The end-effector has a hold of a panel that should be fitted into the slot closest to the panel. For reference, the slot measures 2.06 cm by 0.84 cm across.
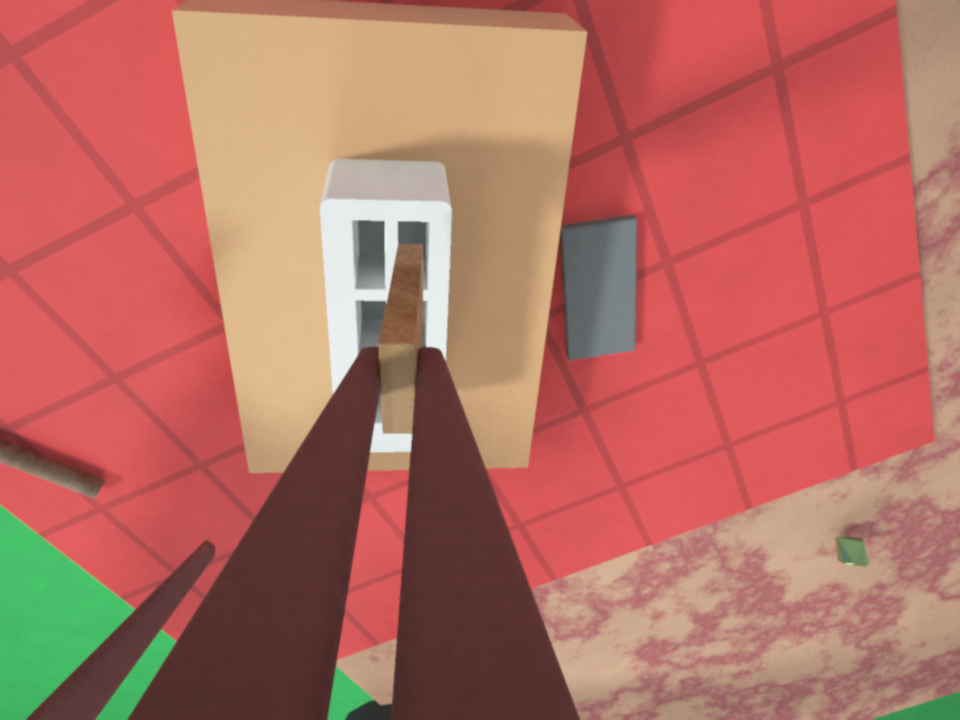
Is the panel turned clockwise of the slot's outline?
No.
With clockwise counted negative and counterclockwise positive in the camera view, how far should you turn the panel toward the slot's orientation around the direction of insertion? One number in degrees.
-2°
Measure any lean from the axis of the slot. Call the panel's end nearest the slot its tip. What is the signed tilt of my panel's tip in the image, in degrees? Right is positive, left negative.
3°
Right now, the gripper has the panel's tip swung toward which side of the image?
Right
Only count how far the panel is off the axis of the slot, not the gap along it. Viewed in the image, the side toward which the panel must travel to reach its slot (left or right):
Right
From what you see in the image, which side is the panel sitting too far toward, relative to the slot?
The left
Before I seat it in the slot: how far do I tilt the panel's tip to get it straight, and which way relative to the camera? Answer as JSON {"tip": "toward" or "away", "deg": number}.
{"tip": "toward", "deg": 8}
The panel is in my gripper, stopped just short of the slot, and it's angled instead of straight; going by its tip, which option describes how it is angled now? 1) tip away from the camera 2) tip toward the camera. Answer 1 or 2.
1
